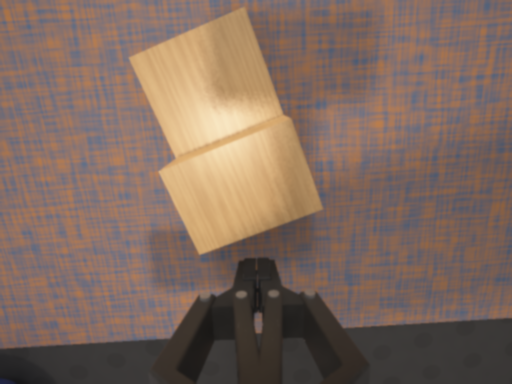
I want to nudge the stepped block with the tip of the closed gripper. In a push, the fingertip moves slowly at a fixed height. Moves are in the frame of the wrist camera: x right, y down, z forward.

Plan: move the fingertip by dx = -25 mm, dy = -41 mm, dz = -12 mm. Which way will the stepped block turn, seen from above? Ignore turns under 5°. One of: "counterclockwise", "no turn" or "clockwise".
clockwise
